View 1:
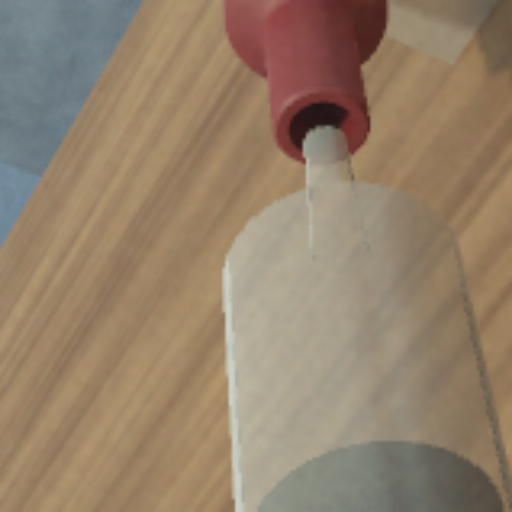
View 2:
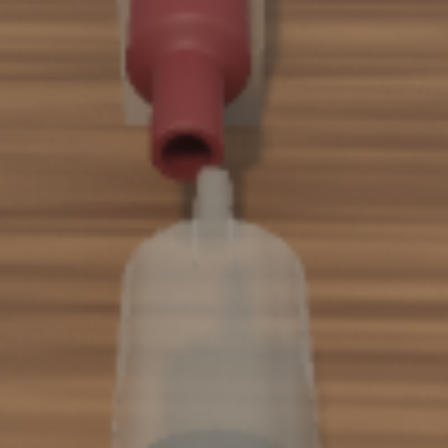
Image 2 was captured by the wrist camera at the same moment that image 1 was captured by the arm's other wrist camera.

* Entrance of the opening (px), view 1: (321, 129)
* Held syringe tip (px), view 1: (325, 143)
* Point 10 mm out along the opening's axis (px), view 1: (330, 194)
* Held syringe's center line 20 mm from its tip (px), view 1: (345, 291)
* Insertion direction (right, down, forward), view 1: [-0.10, -0.59, 0.80]
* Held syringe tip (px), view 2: (213, 179)
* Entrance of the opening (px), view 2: (186, 154)
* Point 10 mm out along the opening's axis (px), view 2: (185, 207)
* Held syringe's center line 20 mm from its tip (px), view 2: (214, 299)
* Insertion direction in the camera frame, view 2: [0.02, -0.65, 0.76]
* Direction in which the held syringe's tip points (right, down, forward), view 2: [0.02, -0.65, 0.76]
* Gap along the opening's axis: 7.4 mm
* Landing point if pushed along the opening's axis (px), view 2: (213, 141)
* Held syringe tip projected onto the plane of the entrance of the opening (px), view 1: (318, 96)

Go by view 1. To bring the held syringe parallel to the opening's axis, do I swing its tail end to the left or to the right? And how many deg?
0.0°

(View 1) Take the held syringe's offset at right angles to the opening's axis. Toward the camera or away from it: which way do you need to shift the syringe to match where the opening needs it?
Away

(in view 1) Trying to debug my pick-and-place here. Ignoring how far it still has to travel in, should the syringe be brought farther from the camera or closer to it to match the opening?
Farther
